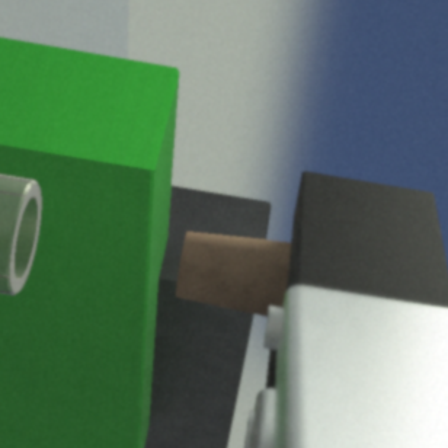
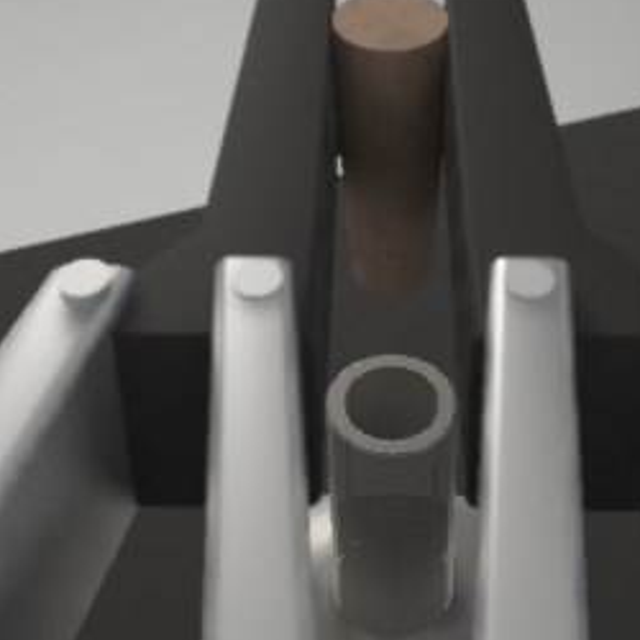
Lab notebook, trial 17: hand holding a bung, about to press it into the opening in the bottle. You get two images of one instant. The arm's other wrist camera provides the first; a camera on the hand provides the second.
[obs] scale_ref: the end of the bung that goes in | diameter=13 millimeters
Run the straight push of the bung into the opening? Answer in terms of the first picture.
Yes. It's lined up and straight, so push it straight in.
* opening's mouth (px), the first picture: (26, 237)
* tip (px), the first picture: (181, 264)
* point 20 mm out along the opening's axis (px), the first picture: (150, 257)
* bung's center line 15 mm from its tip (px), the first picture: (273, 278)
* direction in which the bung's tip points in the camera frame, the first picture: [-0.98, -0.17, -0.06]
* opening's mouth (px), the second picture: (391, 402)
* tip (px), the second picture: (391, 267)
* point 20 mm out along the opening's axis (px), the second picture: (391, 295)
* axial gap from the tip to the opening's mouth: 25 mm
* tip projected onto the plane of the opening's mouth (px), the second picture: (392, 402)
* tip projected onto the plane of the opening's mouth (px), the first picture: (26, 238)
